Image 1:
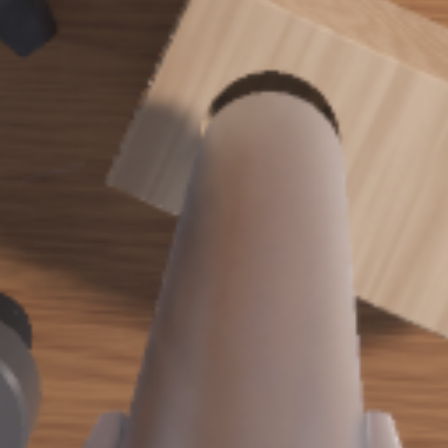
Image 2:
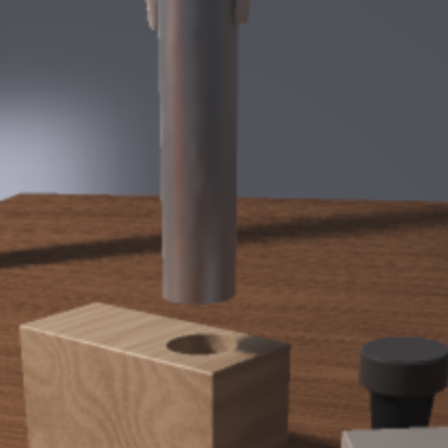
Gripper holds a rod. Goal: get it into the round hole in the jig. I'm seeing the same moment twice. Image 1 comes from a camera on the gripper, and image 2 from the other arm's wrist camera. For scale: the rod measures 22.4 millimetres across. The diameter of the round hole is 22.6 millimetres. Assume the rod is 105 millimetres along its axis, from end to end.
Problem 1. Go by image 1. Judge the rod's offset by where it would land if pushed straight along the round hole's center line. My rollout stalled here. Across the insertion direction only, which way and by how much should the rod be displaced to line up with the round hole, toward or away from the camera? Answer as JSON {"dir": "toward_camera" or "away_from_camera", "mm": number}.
{"dir": "away_from_camera", "mm": 1.2}
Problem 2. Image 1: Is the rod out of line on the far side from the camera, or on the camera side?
On the camera side, 1.2 mm.
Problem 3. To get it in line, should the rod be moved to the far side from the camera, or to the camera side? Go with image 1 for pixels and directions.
To the far side from the camera, 1.2 mm.
